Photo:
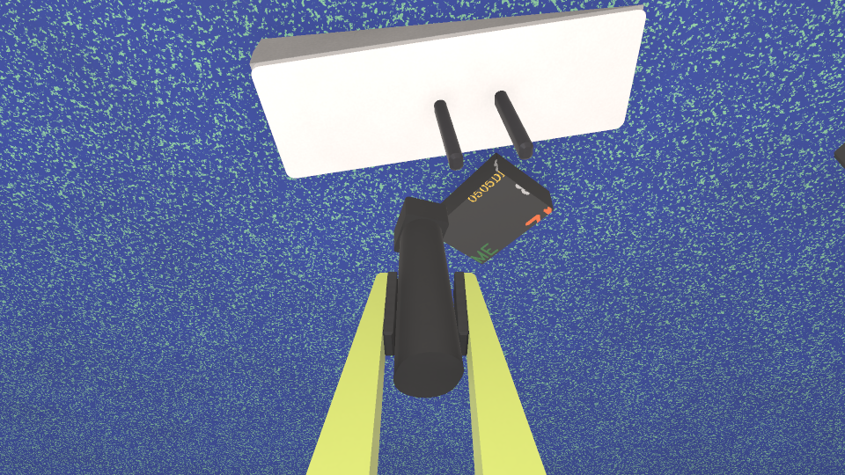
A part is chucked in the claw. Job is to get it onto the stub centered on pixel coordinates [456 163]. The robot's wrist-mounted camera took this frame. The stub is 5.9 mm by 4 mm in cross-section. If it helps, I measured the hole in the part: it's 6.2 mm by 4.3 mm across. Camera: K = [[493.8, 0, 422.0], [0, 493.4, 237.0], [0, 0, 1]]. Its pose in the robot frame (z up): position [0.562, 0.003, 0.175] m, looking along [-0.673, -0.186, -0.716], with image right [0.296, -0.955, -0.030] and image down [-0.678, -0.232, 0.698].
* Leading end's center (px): (419, 218)
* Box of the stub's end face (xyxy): [453, 158, 460, 169]
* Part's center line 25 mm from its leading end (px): (423, 281)
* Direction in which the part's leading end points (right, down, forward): [-0.04, -0.65, 0.76]
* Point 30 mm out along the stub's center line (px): (478, 237)
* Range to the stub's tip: 14.0 cm
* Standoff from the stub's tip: 6 mm
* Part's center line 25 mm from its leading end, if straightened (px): (431, 284)
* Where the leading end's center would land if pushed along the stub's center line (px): (417, 204)
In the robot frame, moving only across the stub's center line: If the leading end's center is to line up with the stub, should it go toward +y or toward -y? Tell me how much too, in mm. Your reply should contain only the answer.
7 mm -y
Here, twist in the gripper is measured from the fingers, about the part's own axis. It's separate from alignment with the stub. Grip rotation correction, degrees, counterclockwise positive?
+17°
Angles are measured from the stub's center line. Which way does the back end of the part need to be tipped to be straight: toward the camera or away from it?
The back end needs to be tipped away from the camera.
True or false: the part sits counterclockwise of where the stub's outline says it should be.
False.
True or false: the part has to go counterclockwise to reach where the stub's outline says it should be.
True.
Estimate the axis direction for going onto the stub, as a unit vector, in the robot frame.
[-0.06, 0.14, -0.99]
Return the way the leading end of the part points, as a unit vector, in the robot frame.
[-0.08, 0.05, -1.00]
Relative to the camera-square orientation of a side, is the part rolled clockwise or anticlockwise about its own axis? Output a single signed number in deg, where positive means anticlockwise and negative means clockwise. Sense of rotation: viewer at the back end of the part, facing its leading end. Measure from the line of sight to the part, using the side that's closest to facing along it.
-19
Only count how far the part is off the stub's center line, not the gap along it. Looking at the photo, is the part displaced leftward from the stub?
Yes
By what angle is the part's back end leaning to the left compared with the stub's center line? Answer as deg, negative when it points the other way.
4
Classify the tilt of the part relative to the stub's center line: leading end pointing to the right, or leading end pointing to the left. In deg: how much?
4 degrees right
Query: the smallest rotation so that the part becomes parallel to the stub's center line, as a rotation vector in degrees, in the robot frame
[5, -1, 0]
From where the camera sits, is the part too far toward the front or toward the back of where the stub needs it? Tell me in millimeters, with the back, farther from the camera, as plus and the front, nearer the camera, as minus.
+11 mm
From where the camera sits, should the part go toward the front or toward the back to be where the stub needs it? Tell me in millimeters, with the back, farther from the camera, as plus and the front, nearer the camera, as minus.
-11 mm
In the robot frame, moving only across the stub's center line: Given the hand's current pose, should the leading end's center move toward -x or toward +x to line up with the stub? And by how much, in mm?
16 mm +x
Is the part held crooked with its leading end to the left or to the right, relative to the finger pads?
Left
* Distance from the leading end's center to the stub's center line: 18 mm
